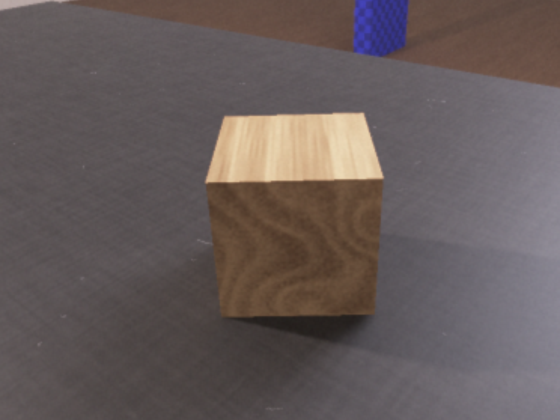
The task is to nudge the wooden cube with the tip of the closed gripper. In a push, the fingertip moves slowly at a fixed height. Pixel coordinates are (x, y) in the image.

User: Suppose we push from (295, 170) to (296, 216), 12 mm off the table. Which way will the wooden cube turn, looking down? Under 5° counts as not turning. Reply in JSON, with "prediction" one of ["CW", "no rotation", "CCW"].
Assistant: {"prediction": "no rotation"}
